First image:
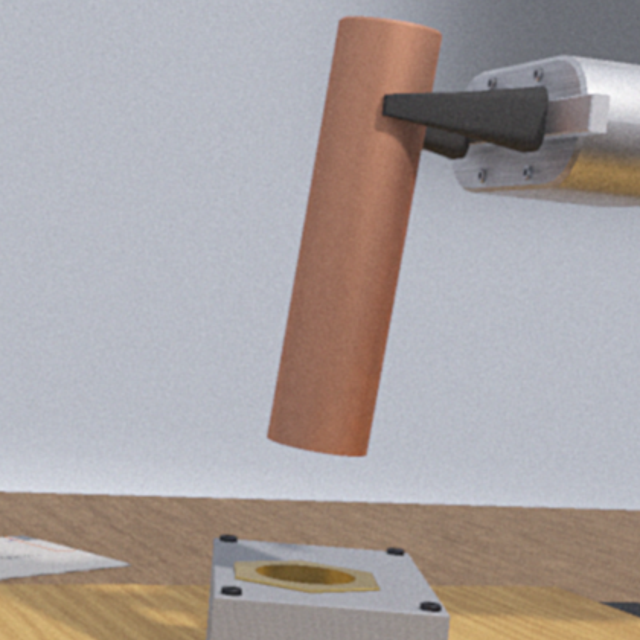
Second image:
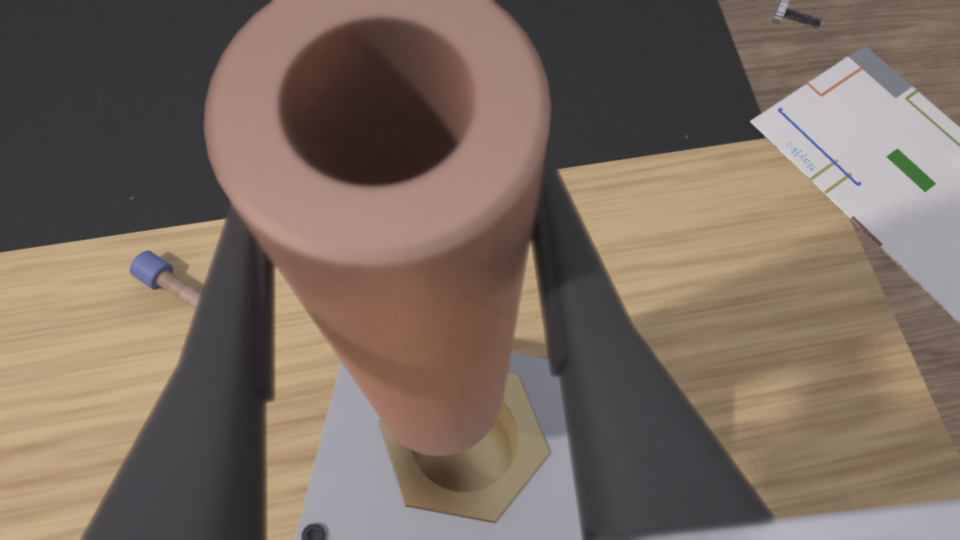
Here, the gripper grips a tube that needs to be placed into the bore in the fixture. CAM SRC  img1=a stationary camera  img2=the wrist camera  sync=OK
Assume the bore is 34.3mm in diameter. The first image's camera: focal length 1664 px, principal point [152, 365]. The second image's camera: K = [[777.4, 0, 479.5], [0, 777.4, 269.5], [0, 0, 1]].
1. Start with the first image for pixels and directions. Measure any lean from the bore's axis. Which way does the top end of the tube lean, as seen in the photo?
Right

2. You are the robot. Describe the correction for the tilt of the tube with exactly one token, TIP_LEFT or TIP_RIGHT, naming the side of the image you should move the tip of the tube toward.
TIP_RIGHT

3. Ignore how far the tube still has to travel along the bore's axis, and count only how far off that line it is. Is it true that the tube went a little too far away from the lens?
No

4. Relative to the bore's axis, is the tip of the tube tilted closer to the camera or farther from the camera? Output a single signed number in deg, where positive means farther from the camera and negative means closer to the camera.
2

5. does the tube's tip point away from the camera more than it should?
yes

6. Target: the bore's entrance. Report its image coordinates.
[305, 574]

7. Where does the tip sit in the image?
[316, 445]

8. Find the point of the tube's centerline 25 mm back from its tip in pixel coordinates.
[329, 371]

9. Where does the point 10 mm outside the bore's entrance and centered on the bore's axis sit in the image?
[307, 545]

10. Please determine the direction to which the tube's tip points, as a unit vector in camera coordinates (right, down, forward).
[-0.16, 0.98, 0.10]

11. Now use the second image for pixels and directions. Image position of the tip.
[440, 390]

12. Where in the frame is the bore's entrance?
[464, 436]

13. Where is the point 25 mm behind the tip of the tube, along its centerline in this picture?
[435, 369]

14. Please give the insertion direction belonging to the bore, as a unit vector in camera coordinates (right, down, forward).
[-0.05, 0.43, 0.90]

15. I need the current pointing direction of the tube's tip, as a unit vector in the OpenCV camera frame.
[0.00, 0.35, 0.94]

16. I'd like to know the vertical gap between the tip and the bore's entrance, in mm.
44.7

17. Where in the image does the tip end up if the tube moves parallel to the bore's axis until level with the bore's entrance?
[439, 431]

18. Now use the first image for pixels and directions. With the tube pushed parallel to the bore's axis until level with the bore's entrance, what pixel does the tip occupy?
[305, 578]

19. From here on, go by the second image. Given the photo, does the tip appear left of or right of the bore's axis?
left

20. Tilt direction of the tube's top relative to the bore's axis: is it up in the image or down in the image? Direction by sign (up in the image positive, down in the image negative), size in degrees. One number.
-5

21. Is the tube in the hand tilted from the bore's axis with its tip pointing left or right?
right
